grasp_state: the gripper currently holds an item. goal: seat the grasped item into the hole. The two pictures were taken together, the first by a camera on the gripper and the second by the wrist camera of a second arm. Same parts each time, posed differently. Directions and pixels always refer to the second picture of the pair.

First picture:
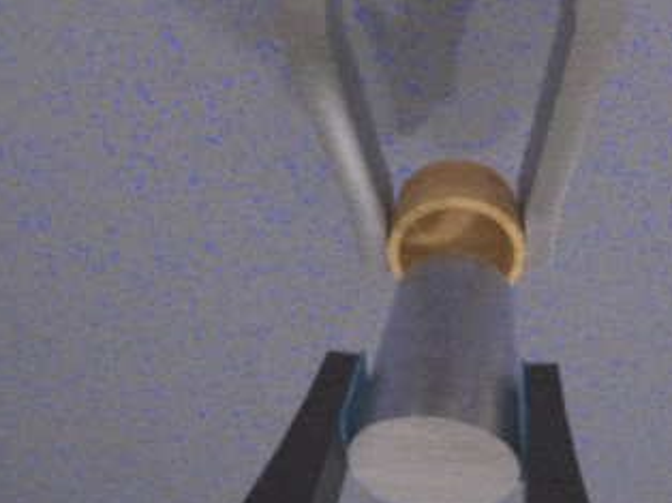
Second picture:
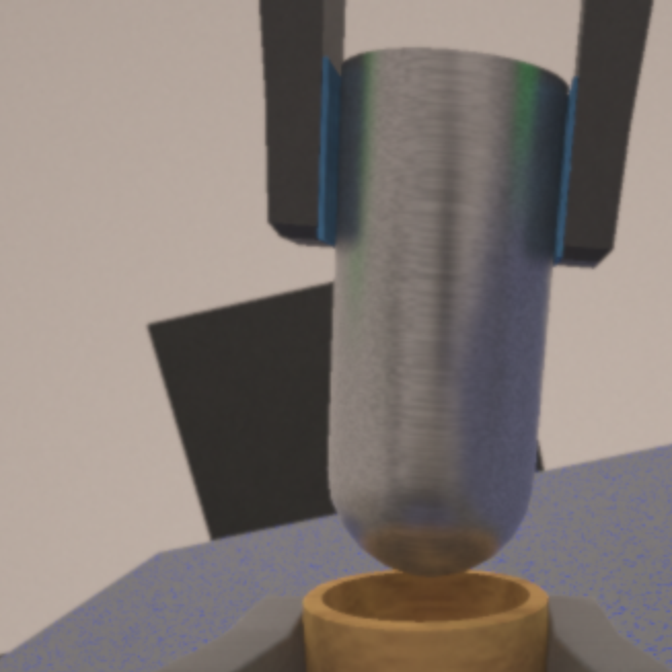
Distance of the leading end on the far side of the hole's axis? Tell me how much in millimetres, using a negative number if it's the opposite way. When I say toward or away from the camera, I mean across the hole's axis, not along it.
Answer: +6
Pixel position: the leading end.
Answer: (426, 572)
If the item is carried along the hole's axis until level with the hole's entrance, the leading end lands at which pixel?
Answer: (426, 585)

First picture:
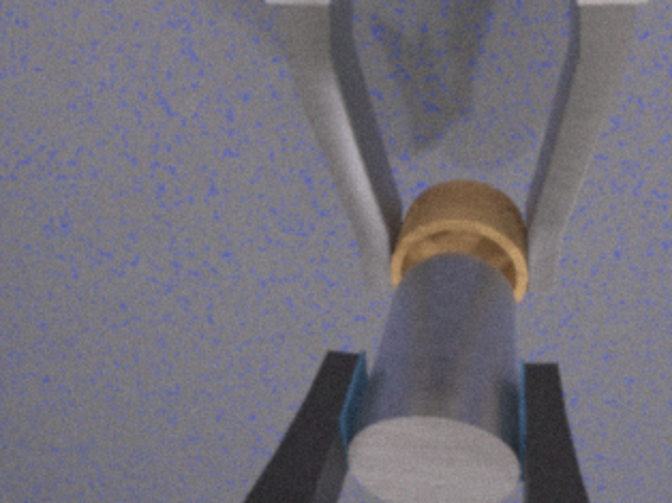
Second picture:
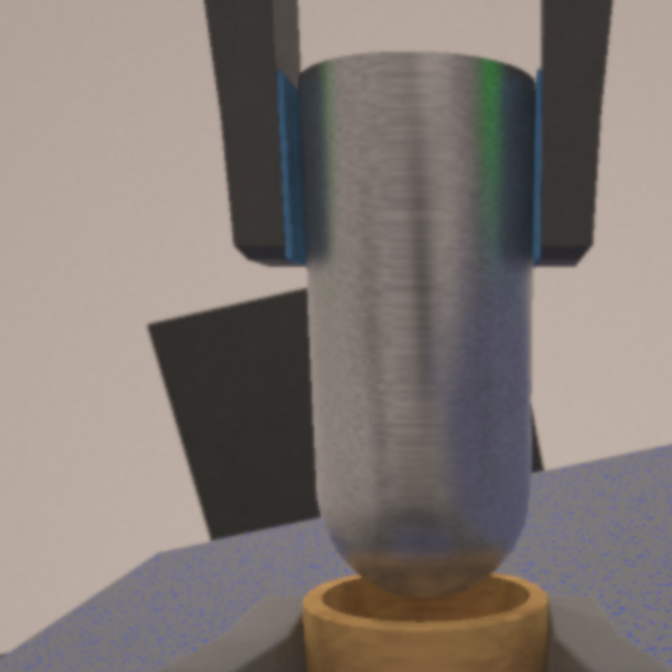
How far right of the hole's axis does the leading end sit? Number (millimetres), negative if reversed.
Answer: 0
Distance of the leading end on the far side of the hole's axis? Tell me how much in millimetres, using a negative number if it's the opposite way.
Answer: 0
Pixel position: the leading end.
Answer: (426, 593)
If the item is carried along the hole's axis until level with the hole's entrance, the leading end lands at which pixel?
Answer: (426, 594)

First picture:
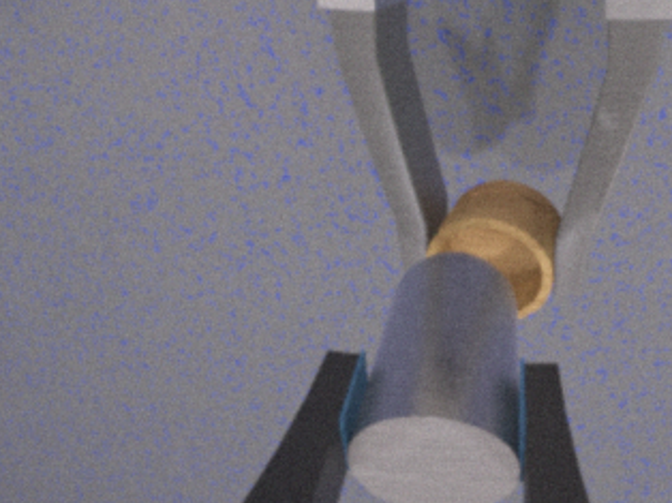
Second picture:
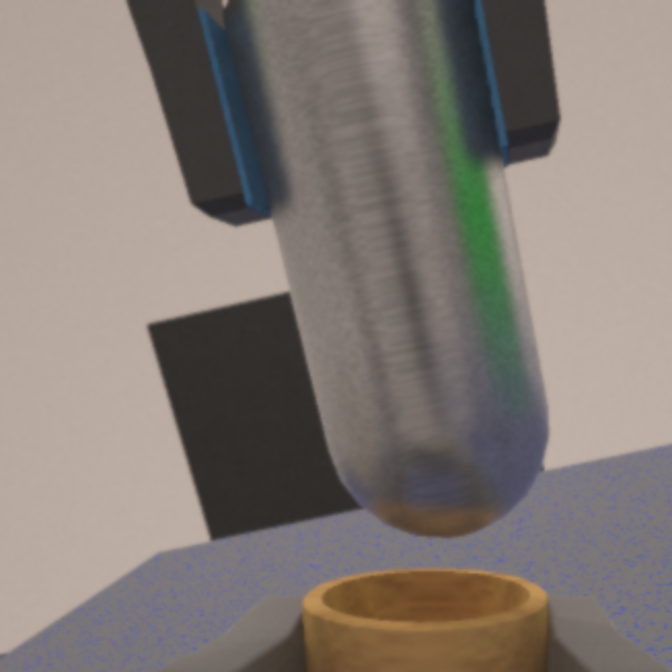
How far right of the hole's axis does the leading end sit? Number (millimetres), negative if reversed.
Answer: +5
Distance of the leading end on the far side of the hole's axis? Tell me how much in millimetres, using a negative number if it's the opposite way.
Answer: -5
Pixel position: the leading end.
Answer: (461, 532)
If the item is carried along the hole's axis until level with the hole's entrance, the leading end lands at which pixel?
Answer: (462, 601)

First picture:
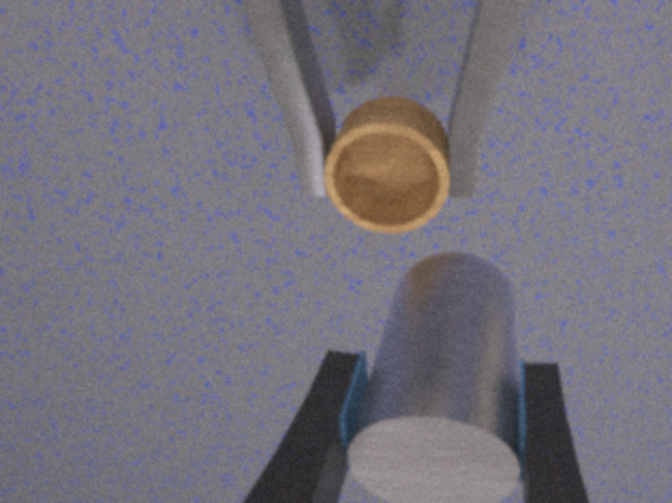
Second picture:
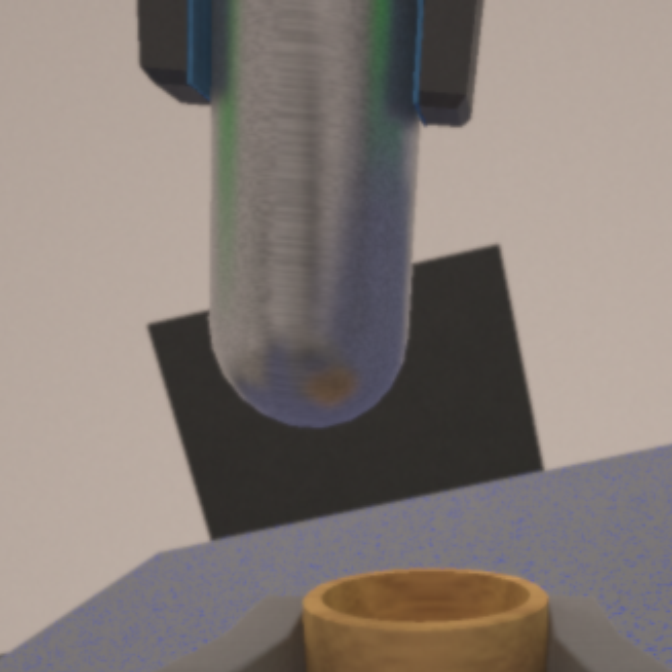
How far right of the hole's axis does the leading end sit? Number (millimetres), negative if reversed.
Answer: -18
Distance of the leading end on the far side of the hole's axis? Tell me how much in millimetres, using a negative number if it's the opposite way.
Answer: +21
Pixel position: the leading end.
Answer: (306, 424)
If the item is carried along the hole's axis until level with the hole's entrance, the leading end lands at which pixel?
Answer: (313, 566)

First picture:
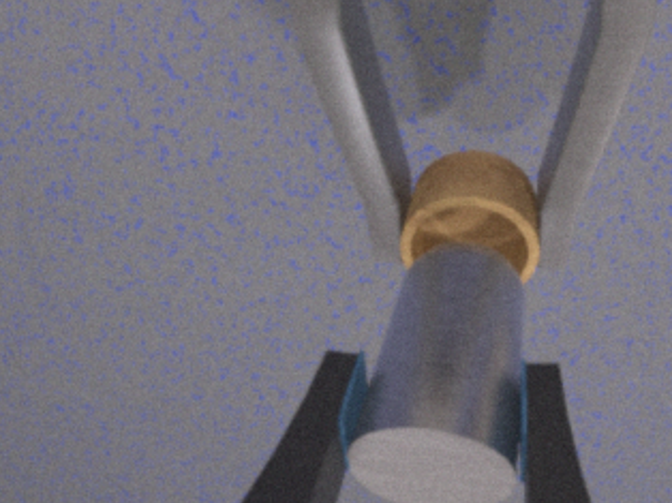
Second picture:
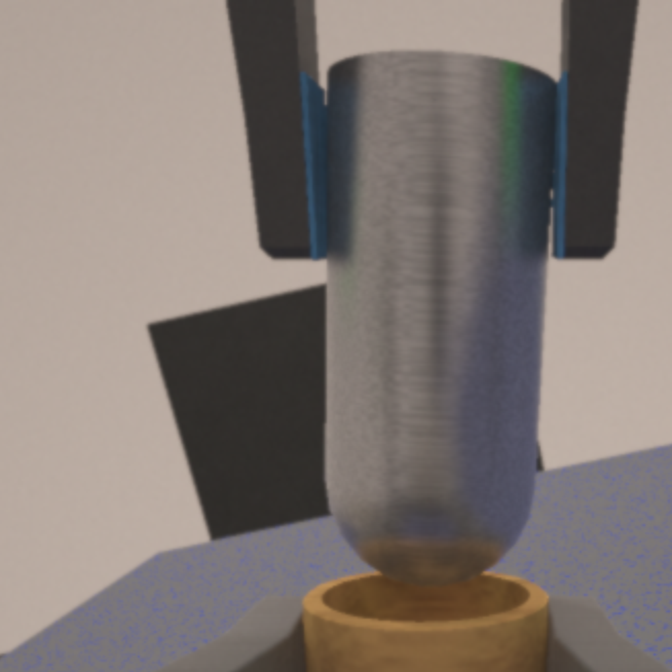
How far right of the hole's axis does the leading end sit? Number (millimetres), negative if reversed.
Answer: 0
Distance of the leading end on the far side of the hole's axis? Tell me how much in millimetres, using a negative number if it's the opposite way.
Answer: +3
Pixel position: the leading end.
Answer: (428, 582)
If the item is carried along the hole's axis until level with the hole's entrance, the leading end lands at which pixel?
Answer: (428, 589)
